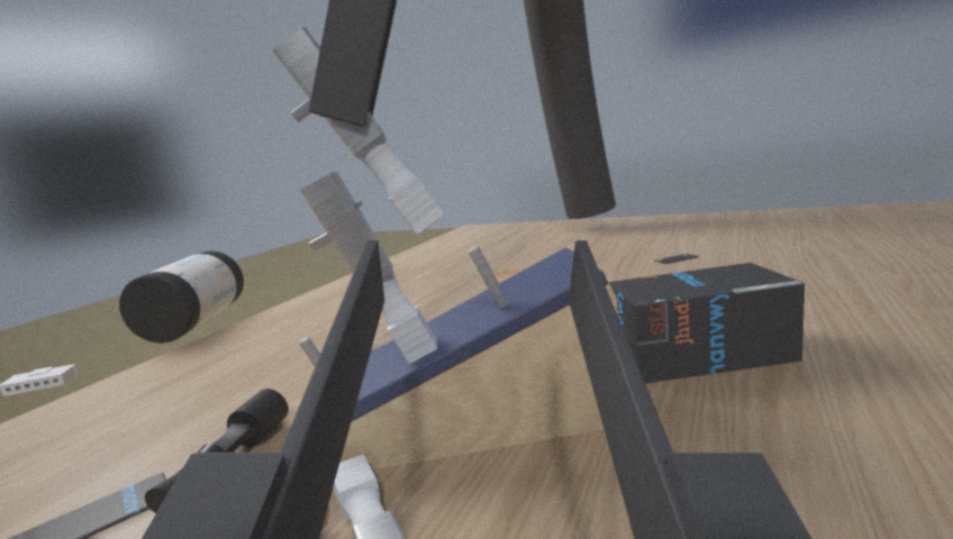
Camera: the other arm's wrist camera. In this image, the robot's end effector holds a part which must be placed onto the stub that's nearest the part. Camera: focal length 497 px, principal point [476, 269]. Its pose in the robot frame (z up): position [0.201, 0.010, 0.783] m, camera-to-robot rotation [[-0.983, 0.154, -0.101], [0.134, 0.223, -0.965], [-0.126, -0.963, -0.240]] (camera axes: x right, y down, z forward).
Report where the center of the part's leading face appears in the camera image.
[429, 223]
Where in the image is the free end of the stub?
[473, 248]
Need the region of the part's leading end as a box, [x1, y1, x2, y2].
[415, 211, 445, 235]
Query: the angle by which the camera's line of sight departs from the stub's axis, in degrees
78 degrees
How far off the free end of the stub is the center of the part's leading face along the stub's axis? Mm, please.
18.2 mm
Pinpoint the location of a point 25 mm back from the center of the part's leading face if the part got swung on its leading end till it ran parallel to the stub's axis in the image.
[399, 169]
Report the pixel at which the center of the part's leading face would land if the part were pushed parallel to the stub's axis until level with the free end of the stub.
[450, 260]
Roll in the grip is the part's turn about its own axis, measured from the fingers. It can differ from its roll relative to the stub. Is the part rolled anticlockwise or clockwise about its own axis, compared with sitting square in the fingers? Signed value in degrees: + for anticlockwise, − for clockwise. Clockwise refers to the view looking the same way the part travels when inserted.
5
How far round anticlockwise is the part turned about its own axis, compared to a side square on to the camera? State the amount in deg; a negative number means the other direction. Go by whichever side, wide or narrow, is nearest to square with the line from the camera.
1
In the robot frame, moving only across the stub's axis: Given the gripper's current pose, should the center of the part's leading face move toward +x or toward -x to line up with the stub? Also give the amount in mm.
-x, 10.2 mm
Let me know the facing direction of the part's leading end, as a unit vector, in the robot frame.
[-0.48, 0.01, -0.88]
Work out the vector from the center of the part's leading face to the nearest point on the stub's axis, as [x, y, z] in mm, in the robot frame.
[-10.2, -0.6, 3.8]
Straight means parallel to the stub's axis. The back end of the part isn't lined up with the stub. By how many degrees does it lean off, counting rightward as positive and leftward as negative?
-8°
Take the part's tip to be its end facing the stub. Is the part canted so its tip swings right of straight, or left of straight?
Right
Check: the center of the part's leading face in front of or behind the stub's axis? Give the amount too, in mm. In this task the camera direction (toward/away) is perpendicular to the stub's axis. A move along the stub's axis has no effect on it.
Unclear from this view: probably between 7.0 mm in front and 3.0 mm behind. A closer look or another angle would help.
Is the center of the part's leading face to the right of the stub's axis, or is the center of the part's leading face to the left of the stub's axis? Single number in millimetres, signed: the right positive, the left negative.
-10.9
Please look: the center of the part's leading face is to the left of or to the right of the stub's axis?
left
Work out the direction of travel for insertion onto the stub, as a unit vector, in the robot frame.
[-0.35, 0.01, -0.94]
